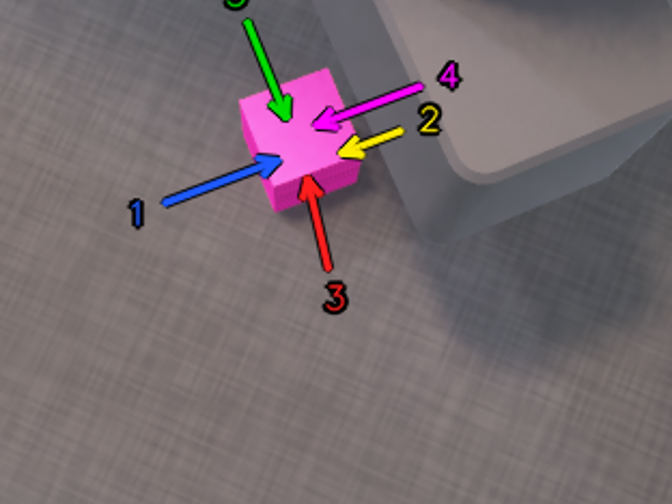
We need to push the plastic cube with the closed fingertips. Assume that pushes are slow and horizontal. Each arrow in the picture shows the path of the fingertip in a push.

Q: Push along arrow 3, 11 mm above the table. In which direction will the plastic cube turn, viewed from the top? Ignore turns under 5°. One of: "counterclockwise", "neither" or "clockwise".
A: neither
